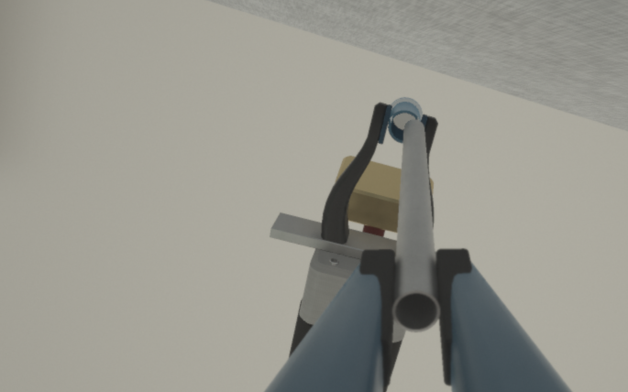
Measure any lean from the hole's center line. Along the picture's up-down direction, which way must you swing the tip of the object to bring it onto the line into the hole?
Downward
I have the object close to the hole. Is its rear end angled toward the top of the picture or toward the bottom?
Bottom
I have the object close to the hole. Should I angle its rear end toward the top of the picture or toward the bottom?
Top
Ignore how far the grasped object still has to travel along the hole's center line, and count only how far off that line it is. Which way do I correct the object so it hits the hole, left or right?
left
